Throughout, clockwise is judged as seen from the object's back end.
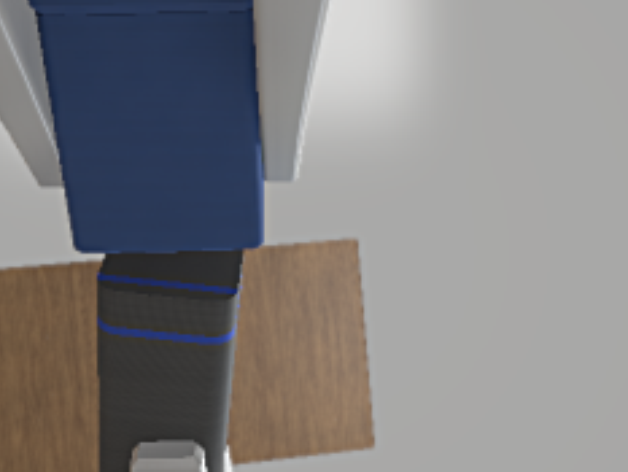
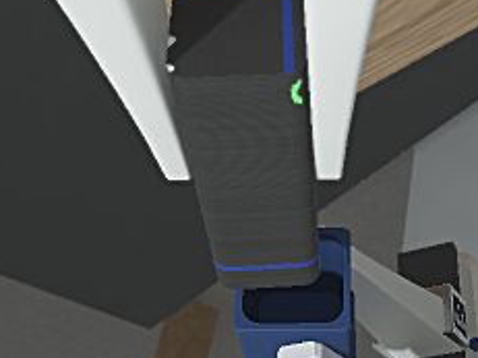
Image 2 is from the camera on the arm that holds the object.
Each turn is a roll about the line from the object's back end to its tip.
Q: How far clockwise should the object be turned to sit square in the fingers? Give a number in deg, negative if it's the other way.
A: 3
